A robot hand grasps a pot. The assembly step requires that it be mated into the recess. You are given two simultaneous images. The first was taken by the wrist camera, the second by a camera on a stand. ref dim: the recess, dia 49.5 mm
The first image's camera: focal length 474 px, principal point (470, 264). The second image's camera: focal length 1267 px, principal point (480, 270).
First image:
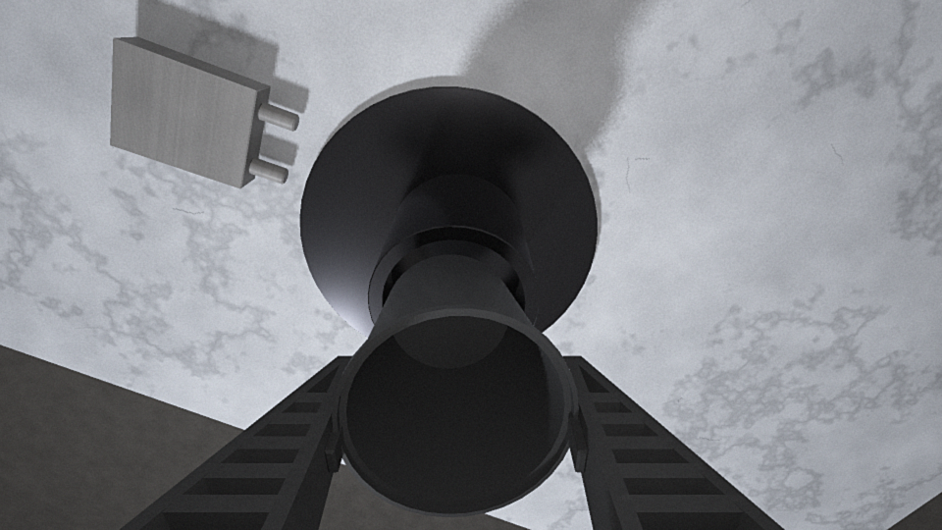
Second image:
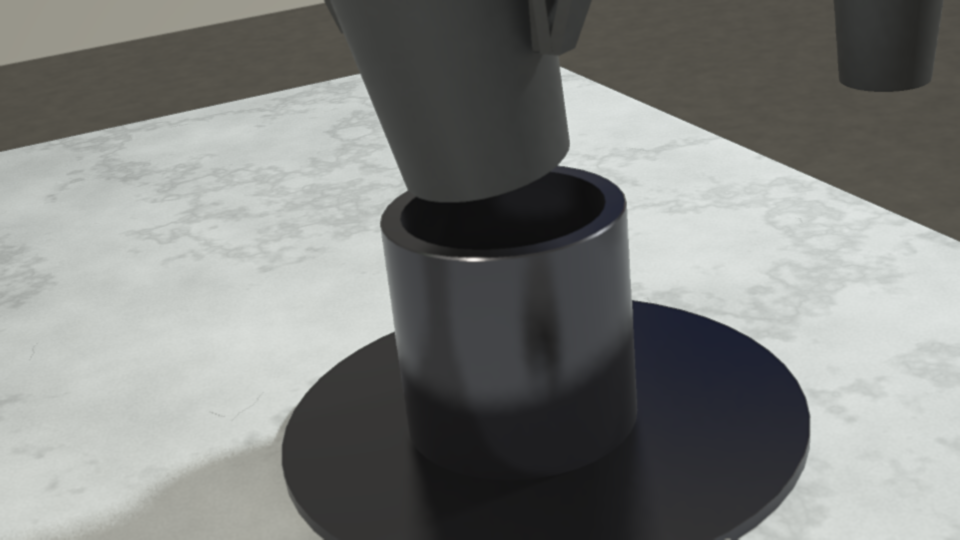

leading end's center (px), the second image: (486, 160)
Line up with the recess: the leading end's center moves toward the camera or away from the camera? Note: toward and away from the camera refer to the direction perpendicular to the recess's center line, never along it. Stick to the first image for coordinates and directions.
away
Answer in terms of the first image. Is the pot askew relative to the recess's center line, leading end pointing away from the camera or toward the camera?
away
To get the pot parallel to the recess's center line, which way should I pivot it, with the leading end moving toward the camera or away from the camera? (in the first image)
toward
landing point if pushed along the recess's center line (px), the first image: (451, 292)
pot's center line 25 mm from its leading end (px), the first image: (452, 353)
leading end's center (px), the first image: (449, 314)
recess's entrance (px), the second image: (502, 207)
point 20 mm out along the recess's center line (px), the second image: (495, 128)
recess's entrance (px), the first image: (453, 305)
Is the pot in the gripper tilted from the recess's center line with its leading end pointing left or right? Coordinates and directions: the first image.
left
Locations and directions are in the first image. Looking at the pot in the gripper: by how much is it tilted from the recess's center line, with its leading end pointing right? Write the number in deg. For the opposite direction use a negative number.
-4
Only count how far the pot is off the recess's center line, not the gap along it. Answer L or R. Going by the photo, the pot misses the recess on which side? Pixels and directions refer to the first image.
L
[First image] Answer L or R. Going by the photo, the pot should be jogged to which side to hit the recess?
R
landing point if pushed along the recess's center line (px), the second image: (492, 215)
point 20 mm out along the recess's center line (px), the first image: (451, 339)
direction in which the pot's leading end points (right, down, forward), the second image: [0.24, 0.85, 0.47]
